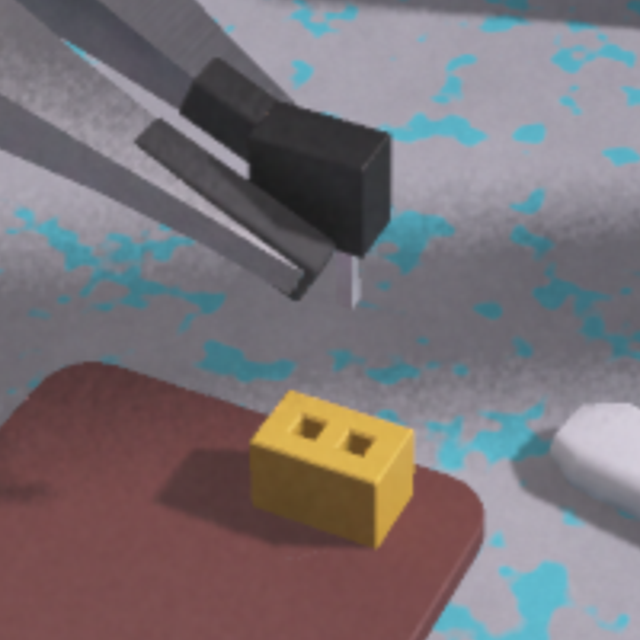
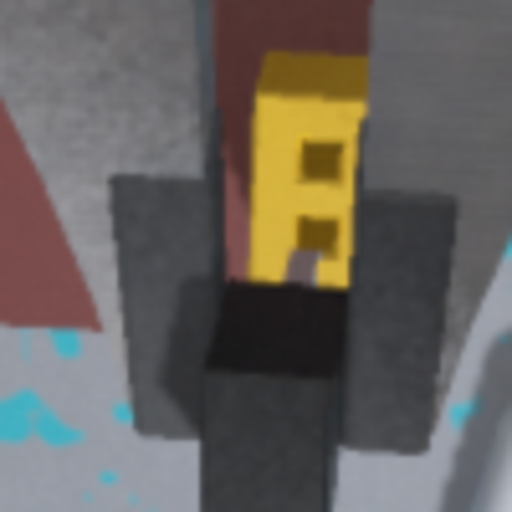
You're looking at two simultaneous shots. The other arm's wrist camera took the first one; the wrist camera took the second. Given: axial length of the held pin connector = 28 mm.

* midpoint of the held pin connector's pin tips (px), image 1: (322,293)
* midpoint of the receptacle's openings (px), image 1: (331,434)
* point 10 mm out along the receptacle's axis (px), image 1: (330,384)
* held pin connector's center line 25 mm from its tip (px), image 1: (319,153)
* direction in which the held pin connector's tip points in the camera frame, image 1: [0.00, 0.72, 0.70]
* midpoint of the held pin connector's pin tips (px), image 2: (302,306)
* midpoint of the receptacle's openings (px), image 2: (318,199)
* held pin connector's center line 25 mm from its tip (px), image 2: (268,459)
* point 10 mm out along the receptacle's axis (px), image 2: (313,239)
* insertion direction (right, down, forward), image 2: [0.03, -0.48, 0.87]
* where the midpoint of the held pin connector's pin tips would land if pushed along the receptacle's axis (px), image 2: (318,189)
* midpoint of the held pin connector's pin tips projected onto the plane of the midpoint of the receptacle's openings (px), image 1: (325,432)

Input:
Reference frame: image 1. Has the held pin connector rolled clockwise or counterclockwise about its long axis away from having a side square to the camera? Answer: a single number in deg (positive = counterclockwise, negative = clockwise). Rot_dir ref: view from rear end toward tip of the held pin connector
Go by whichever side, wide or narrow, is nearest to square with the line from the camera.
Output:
-27

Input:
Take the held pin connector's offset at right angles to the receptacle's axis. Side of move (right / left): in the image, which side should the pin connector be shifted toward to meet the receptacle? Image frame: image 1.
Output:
Right

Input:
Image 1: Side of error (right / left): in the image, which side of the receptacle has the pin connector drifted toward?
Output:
Left

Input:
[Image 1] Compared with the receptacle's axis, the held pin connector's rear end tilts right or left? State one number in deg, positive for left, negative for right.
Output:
0

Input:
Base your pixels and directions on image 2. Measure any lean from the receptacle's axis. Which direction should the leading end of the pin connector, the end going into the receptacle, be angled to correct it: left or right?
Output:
left
